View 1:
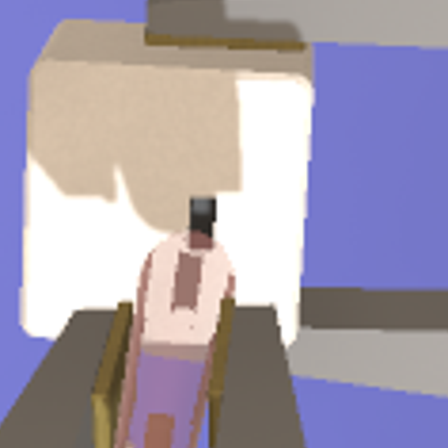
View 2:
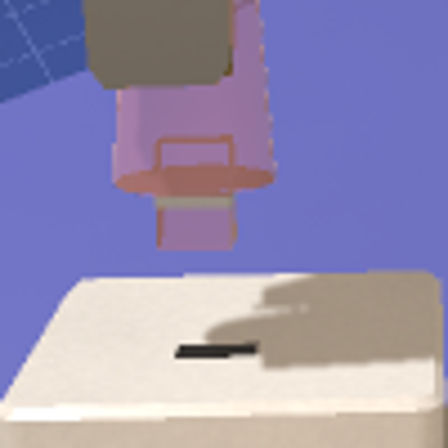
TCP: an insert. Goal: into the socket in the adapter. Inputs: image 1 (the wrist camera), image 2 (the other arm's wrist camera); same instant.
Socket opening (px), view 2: (216, 351)
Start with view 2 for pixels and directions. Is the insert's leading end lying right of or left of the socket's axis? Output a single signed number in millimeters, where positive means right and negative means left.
-1
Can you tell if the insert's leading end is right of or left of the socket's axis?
Left
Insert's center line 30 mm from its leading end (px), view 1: (159, 424)
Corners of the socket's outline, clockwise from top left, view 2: (178, 345), (258, 343), (255, 356), (173, 358)
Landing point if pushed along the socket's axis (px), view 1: (196, 234)
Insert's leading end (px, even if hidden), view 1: (190, 265)
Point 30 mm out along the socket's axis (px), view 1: (176, 365)
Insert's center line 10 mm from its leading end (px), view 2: (193, 110)
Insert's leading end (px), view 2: (197, 246)
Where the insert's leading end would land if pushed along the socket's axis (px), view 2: (201, 349)
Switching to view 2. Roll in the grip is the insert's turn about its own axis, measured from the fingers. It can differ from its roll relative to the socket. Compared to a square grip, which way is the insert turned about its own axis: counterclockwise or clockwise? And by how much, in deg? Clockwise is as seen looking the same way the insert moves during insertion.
Clockwise, 8.7°
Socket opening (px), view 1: (202, 223)
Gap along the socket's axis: 8 mm
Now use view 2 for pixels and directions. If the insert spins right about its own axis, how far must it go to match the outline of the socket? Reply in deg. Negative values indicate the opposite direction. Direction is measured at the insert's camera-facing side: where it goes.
3.8
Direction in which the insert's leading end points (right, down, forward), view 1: [-0.04, -0.19, 0.98]
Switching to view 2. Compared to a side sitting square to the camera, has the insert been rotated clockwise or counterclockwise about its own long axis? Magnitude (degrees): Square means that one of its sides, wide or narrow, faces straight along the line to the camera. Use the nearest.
Unclear from this view: probably between 24.0° clockwise and 4.0° counterclockwise. I'd look again from closer, or from another side.
